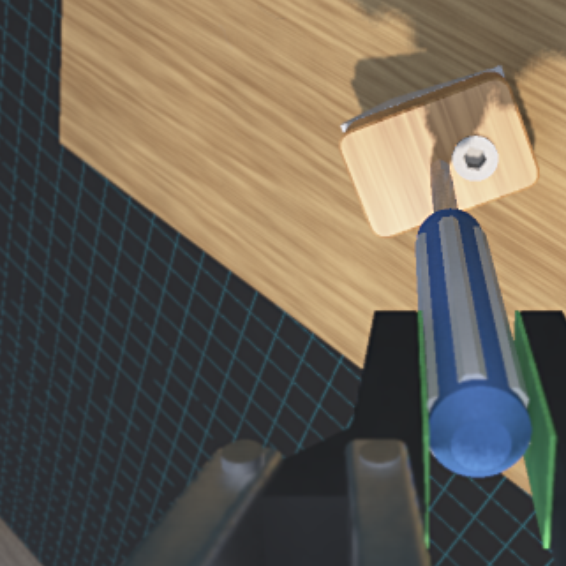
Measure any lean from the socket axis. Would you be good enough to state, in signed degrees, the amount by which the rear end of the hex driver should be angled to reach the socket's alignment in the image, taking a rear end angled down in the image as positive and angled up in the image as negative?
-5.8°

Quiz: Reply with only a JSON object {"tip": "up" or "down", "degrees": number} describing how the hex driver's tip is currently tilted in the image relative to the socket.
{"tip": "up", "degrees": 5.8}

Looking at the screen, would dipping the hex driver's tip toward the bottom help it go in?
Yes

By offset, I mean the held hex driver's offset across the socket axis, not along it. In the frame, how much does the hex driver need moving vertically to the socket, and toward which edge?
2 mm, toward the top edge

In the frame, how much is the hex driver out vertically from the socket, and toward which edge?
2 mm, toward the bottom edge

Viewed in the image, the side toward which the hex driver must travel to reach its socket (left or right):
Right

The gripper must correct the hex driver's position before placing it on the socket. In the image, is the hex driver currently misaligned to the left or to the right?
To the left

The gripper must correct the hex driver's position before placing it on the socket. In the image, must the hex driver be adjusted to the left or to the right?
To the right

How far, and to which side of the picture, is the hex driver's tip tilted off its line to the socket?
2.6° to the left

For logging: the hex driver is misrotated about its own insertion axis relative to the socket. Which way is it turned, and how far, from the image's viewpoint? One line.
clockwise 20.9 degrees
